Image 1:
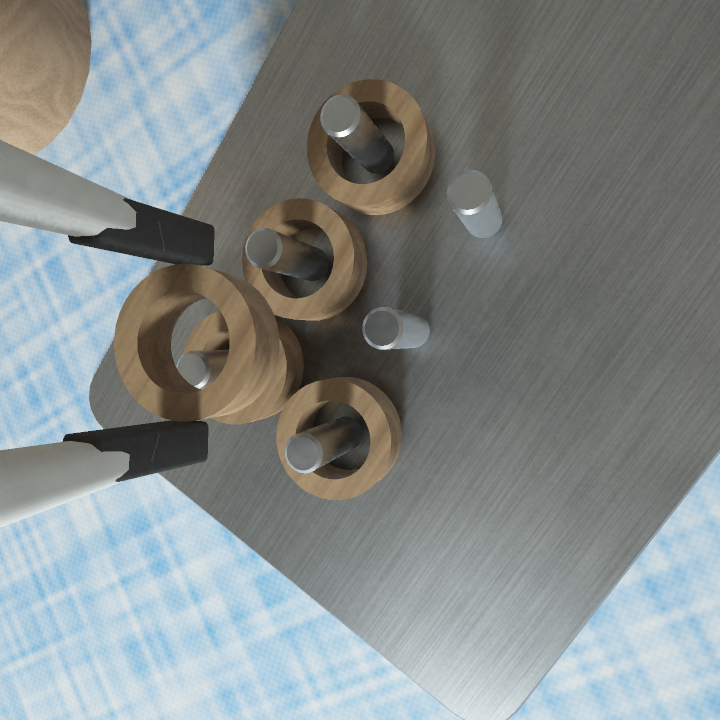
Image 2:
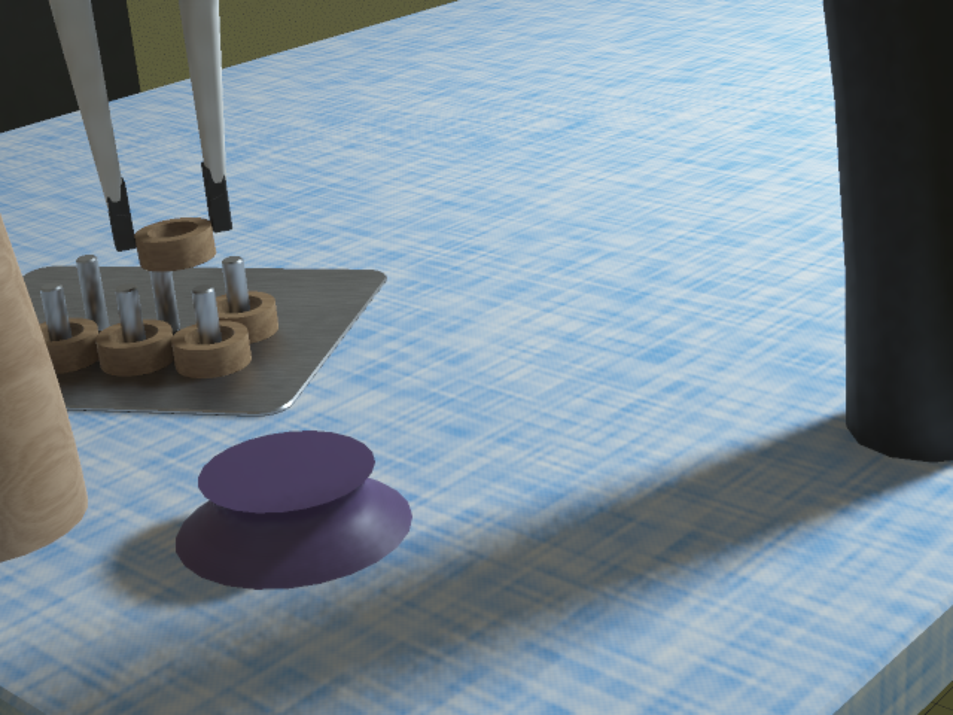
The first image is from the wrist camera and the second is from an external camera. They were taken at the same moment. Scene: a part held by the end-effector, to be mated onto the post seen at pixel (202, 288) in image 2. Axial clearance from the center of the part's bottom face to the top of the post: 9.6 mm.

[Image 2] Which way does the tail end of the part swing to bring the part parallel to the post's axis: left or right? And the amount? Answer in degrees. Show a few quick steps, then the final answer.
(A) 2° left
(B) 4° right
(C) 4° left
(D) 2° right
Leading end at [178, 258]
10 mm back along its center line: [173, 234]
If it were straight, that would be at [174, 234]
The difference has a component of 1.0 px left
At about 2.66 px/mm, that's 1.0 / 2.66 = 0.4 mm
Its tail end leans asin(0.4 / 10) = 2° that way, so its leading end points right
Answer: D
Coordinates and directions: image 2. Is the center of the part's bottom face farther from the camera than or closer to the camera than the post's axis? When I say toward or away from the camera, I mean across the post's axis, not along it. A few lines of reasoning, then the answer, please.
Image 2: leading end at [178, 258], post at [202, 288]
Image 1: leading end at [212, 344], post at [191, 370]
Let g be the gap along the axis, d the offset away from image 2's camera, and s the offset to the right in image 2
s ≈ -7.3 mm
In image 2 it looks 12.3 mm out along the axis: 0.94 g + 0.34 d = 12.3
In image 1 it looks -4.6 mm out along the axis: 0.52 g - 0.83 d + 0.19 s = -4.6
Solving: g = 9.5 mm, d = 9.8 mm
Answer: farther
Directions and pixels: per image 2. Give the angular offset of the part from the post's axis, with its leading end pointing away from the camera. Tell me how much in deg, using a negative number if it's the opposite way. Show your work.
If it were straight, the part would be seen about 71° from end-on
It's seen about 73° from end-on
Its tail end leans 73 - 71 = 2° farther from the camera, so its leading end points closer to the camera
Answer: -2
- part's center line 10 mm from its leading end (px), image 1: [187, 342]
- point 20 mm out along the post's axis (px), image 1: [135, 374]
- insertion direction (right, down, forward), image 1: [0.28, -0.03, 0.96]
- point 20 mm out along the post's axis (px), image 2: [195, 238]
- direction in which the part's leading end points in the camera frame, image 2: [0.12, 0.92, 0.38]
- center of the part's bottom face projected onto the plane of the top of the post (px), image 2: [182, 282]
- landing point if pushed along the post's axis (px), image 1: [235, 344]
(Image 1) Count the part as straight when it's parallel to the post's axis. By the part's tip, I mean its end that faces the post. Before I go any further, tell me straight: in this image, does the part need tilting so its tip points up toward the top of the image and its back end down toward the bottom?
Yes
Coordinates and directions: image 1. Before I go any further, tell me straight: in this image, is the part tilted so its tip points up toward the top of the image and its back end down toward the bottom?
No
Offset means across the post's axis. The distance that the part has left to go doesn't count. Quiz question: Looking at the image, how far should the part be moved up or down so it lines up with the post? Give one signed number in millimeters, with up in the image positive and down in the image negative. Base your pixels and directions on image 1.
-5.3 mm
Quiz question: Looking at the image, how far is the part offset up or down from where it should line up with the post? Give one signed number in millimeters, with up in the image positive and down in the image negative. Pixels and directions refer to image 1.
+5.3 mm
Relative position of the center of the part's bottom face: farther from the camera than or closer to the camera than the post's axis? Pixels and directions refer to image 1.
closer
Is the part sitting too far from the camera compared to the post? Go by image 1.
No
